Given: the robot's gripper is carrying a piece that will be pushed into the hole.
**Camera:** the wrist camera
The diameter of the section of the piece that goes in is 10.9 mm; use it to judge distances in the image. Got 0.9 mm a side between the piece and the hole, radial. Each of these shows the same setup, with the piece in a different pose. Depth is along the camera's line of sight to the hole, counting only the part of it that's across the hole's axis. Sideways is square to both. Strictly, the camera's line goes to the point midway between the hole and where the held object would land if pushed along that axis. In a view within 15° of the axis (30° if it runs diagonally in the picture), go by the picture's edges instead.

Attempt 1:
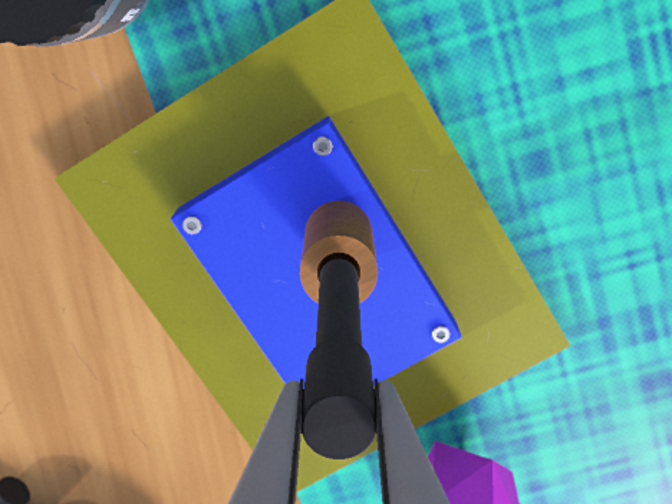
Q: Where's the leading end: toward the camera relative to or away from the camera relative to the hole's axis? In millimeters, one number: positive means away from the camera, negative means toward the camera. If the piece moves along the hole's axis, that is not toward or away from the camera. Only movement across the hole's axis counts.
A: 0.0

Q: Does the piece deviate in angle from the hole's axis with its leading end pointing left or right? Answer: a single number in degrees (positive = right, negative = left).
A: 0

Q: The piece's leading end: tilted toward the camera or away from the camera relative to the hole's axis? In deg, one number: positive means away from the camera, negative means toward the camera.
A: 0
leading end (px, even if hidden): (338, 275)

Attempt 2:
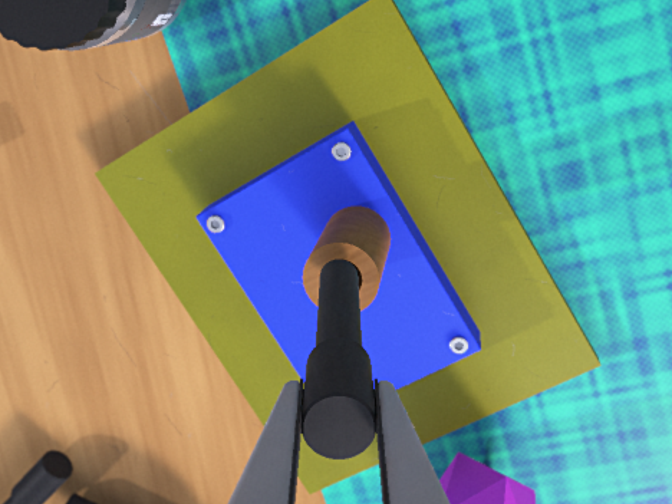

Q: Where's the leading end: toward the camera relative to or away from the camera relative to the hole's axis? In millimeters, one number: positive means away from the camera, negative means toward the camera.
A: -2.1

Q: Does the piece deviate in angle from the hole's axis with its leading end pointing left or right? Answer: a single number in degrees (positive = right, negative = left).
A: -8

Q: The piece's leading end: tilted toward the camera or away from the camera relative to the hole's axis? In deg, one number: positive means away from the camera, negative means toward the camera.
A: +4
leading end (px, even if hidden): (338, 275)

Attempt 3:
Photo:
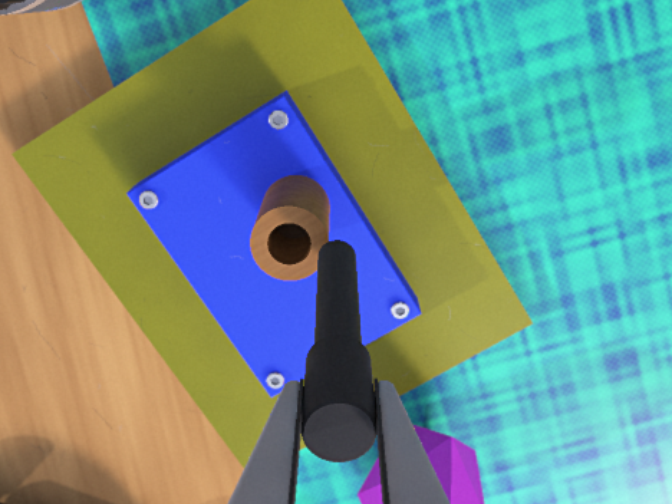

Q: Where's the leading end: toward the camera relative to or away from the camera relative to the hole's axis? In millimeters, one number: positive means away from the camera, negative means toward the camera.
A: +1.0

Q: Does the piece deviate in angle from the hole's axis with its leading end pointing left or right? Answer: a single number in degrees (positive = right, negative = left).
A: -1

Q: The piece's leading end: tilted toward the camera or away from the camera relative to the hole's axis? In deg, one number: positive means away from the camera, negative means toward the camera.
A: -5
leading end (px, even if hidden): (336, 256)

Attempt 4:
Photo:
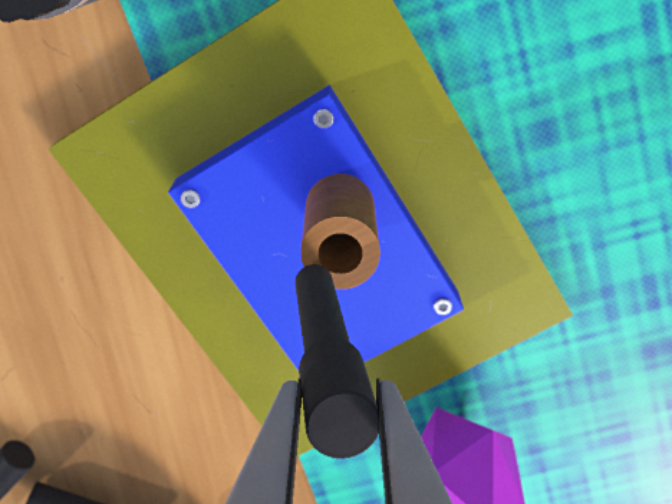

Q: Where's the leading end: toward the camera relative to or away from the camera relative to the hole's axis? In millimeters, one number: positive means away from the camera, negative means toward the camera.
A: +8.5

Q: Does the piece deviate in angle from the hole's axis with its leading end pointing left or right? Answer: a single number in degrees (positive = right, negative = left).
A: -6

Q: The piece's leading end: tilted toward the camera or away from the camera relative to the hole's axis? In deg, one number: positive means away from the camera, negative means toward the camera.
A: +6
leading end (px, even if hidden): (313, 281)
